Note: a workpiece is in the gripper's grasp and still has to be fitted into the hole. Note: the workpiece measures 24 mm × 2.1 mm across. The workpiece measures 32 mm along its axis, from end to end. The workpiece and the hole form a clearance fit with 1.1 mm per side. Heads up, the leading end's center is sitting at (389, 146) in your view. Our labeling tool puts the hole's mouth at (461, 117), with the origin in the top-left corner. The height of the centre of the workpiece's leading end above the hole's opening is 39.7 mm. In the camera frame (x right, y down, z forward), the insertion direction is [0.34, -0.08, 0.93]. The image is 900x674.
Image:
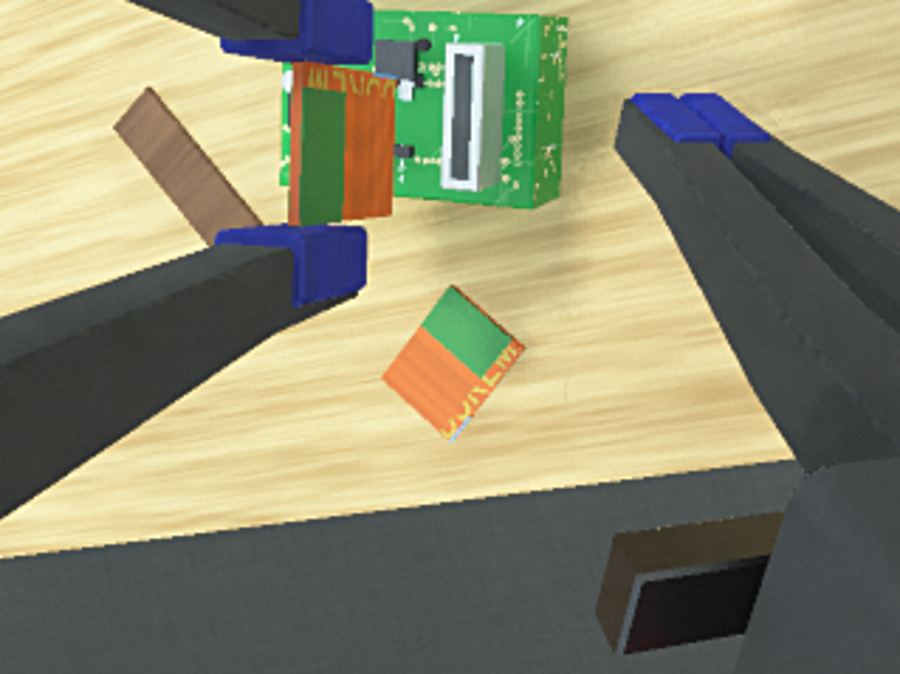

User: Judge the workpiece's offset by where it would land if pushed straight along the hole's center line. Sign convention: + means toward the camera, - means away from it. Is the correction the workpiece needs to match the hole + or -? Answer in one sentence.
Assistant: The correction is -.

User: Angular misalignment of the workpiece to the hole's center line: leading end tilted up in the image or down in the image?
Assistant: Down

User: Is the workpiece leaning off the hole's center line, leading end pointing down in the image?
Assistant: Yes

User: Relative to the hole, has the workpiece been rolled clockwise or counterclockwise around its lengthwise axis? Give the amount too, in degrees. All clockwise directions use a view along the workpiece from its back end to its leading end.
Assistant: Counterclockwise, 3 degrees

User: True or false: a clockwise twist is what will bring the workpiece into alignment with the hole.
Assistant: True

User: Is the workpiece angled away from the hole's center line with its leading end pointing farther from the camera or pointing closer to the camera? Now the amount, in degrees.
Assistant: Farther, 1 degree

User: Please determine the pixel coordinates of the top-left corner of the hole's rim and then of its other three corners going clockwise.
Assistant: (454, 53), (473, 54), (469, 180), (449, 179)

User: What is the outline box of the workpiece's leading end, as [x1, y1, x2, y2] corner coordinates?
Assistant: [381, 76, 396, 215]

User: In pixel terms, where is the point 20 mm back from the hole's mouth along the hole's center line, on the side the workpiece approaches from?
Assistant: (423, 124)

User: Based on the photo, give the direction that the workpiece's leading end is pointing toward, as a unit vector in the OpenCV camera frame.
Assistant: [0.34, 0.02, 0.94]

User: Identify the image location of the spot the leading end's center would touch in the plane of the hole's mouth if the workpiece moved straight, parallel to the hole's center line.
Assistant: (470, 129)
